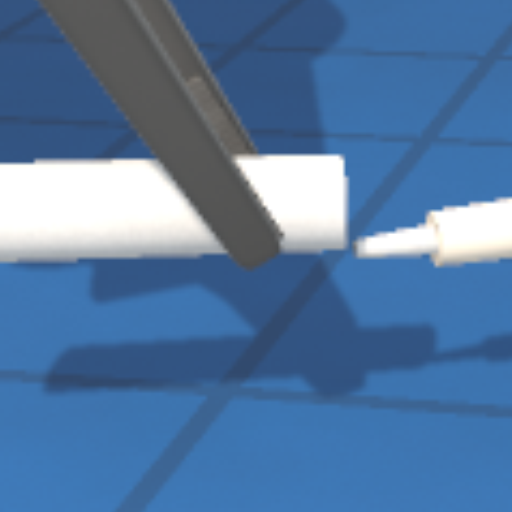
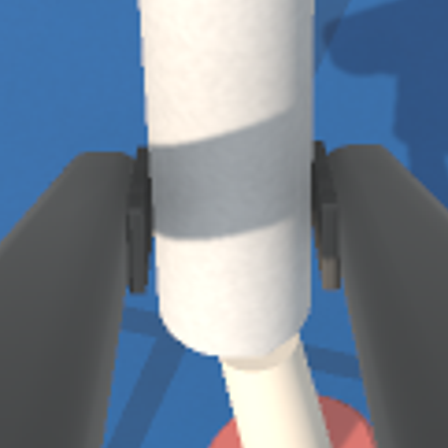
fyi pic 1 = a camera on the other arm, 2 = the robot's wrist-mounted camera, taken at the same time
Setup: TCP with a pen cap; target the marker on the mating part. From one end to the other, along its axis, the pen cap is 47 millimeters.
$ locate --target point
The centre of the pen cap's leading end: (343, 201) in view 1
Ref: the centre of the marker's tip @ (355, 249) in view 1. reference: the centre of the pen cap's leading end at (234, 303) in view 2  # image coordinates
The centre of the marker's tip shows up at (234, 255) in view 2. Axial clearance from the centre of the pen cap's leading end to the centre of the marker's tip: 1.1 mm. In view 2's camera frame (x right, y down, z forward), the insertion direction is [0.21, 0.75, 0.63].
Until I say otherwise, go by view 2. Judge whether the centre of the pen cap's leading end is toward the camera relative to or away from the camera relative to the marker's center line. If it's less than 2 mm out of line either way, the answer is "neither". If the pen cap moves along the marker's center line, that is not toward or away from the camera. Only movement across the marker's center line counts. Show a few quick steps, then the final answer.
View 2: leading end at (234, 303), marker at (234, 255)
View 1: leading end at (343, 201), marker at (355, 249)
Let g be the gap along the axis, d the offset away from view 2's camera, and s the offset to the right in view 2
s ≈ -1.0 mm
In view 2 it looks -3.4 mm out along the axis: 0.73 g + 0.68 d = -3.4
In view 1 it looks -5.7 mm across the axis (down is positive): 0.97 d - 0.23 s = -5.7
Solving: g = 1.0 mm, d = -6.1 mm
=> toward

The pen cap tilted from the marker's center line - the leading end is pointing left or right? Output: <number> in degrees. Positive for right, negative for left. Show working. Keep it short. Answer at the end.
Leading end at (234, 303)
20 mm back along its center line: (229, 102)
If it were straight, that would be at (178, 100)
The difference has a component of 48.7 px right
At about 14.69 px/mm, that's 48.7 / 14.69 = 3.3 mm
Its back end leans asin(3.3 / 20) = 9° that way, so its leading end points left
=> -9

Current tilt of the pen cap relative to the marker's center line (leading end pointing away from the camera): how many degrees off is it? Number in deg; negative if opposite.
4
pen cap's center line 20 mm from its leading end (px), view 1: (171, 207)
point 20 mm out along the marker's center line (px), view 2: (180, 56)
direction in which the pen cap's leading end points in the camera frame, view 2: [0.04, 0.74, 0.67]
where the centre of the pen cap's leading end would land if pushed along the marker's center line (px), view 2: (237, 313)
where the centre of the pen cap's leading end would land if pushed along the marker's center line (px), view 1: (352, 200)

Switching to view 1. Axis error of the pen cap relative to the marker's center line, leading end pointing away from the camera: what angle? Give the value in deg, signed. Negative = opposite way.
-9

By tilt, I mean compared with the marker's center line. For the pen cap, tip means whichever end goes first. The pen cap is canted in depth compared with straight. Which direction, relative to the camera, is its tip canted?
Toward the camera
